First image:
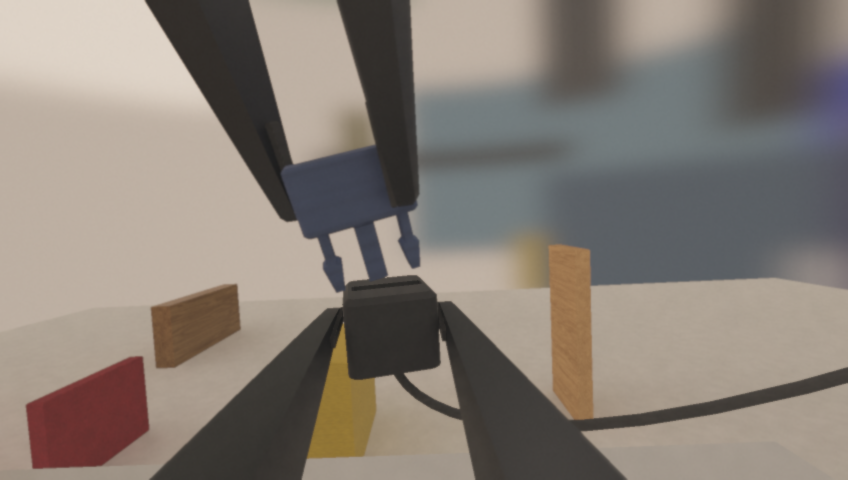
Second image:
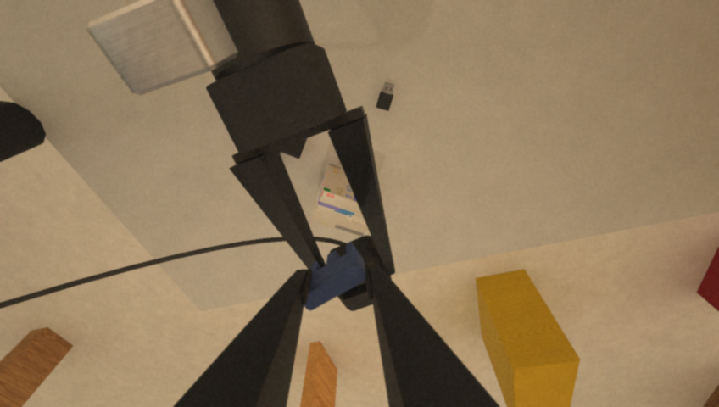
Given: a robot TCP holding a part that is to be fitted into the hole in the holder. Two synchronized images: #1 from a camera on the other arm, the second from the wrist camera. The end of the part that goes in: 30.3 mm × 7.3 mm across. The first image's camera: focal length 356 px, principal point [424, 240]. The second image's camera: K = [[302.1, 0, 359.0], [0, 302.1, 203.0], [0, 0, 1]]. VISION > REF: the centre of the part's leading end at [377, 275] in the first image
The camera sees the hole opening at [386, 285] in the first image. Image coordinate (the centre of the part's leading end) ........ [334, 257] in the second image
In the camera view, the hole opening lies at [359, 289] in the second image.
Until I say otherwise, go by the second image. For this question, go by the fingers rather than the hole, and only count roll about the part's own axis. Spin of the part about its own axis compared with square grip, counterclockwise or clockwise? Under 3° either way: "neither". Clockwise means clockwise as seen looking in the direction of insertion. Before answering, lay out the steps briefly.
Across its leading end, its midline runs from [315, 268] to [354, 245]
Square in the fingers, that would run from [312, 258] to [357, 255]
So it's rolled about 28° counterclockwise
=> Counterclockwise
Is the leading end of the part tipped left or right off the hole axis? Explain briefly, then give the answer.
Leading end at [334, 257]
30 mm back along its center line: [333, 280]
If it were straight, that would be at [330, 294]
The difference has a component of 2.7 px right
At about 1.94 px/mm, that's 2.7 / 1.94 = 1.4 mm
Its rear end leans asin(1.4 / 30) = 3° that way, so its leading end points left
=> Left
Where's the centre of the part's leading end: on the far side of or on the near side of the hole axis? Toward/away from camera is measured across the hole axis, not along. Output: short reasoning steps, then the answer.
The second image: leading end at [334, 257], hole at [359, 289]
The first image: leading end at [377, 275], hole at [386, 285]
Let g be the gap along the axis, d the offset away from the second image's camera, and s the offset to the right in the second image
s ≈ -17.7 mm
In the second image it looks -19.0 mm out along the axis: 0.72 g + 0.69 d + 0.04 s = -19.0
In the first image it looks 3.5 mm out along the axis: 0.97 g + 0.2 d + 0.1 s = 3.5
Solving: g = 13.9 mm, d = -41.0 mm
=> Near side
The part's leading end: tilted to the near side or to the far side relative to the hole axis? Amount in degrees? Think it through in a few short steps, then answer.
If it were straight, the part would be seen about 40° from end-on
It's seen about 23° from end-on
Its rear end leans 40 - 23 = 17° to the near side, so its leading end points to the far side
=> 17° to the far side
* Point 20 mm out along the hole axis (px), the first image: [383, 240]
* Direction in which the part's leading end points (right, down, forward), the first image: [0.20, 0.91, 0.37]
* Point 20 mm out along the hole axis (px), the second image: [359, 312]
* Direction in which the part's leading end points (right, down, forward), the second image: [-0.06, -0.22, 0.97]
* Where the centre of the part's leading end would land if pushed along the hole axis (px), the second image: [336, 243]
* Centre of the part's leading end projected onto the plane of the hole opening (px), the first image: [380, 317]
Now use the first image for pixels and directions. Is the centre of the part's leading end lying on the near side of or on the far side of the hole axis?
Near side
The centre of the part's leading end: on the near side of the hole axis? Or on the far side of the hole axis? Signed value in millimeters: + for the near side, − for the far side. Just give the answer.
44.2
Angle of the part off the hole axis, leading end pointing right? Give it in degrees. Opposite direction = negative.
10
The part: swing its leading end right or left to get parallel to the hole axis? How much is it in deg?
10° left
